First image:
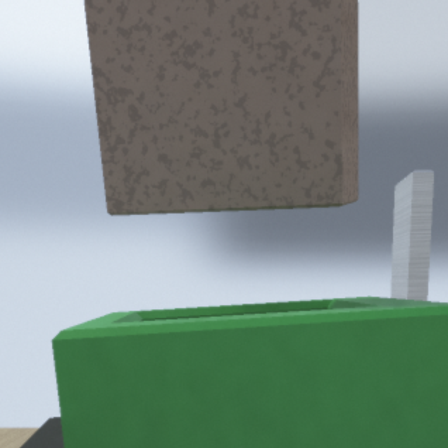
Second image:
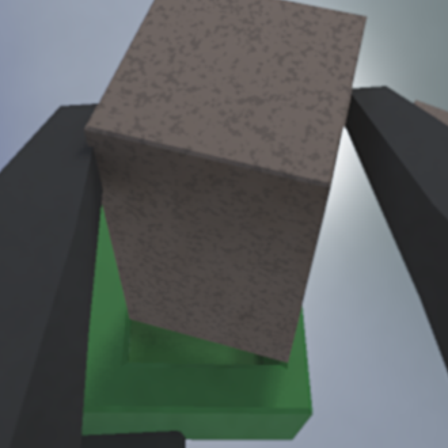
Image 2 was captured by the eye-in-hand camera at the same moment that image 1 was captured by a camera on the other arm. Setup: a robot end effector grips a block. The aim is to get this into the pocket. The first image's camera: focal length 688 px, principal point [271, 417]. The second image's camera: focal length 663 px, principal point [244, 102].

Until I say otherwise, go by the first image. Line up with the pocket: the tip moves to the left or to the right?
left
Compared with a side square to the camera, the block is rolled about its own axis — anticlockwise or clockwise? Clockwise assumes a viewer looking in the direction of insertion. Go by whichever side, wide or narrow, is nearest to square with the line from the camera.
clockwise
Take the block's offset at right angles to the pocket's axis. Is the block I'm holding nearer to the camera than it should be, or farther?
It's farther than it should be.
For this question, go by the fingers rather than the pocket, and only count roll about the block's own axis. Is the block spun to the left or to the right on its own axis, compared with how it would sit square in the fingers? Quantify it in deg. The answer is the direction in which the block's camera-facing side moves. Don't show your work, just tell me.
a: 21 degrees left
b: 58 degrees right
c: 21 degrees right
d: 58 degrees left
a
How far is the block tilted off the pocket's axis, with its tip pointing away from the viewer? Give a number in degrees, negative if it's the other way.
7
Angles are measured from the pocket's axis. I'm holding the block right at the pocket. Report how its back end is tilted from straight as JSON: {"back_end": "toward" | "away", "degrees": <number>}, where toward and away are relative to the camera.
{"back_end": "toward", "degrees": 7}
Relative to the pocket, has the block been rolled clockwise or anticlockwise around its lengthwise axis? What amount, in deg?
17 degrees clockwise
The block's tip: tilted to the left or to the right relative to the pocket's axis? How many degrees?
1 degree left
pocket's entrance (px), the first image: [241, 309]
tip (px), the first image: [247, 207]
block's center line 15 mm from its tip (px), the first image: [242, 113]
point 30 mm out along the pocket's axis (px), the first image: [228, 122]
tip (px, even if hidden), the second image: [229, 267]
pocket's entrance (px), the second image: [206, 289]
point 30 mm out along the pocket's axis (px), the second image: [221, 230]
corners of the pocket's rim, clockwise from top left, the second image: [138, 222], [272, 229], [281, 363], [128, 360]
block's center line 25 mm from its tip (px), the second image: [231, 212]
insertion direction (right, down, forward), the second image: [-0.15, 0.65, 0.75]
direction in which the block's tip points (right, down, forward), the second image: [-0.04, 0.65, 0.76]
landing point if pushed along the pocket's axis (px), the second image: [220, 298]
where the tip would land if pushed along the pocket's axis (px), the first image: [253, 307]
